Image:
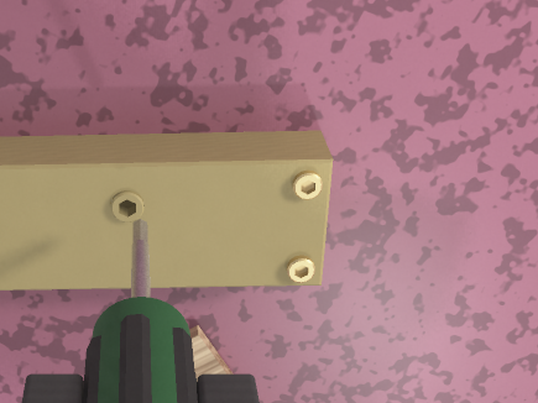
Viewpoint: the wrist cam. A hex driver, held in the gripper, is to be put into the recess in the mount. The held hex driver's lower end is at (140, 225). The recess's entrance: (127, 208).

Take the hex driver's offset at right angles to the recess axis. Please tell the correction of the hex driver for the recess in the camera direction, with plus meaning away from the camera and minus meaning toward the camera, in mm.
+1.7 mm
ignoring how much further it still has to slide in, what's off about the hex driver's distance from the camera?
it's too close
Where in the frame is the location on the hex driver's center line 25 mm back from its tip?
(140, 283)
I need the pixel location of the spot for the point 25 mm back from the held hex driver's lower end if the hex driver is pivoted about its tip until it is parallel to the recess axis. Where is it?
(139, 286)
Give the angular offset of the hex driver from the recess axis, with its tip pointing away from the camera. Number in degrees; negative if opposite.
1
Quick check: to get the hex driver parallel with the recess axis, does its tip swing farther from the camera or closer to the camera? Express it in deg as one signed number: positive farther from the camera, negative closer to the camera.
-1
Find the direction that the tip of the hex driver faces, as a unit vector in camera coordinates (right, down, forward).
[0.00, -0.50, 0.87]
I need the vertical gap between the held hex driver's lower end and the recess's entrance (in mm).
11.7
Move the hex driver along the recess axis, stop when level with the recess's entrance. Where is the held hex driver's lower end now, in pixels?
(140, 201)
